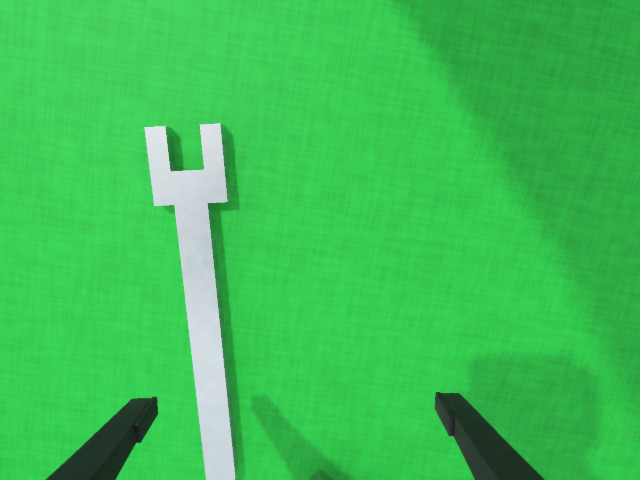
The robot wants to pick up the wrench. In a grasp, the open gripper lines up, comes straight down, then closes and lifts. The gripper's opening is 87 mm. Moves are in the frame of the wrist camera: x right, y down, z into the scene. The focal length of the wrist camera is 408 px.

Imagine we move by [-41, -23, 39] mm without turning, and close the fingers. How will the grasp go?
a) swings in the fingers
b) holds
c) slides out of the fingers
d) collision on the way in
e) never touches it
e
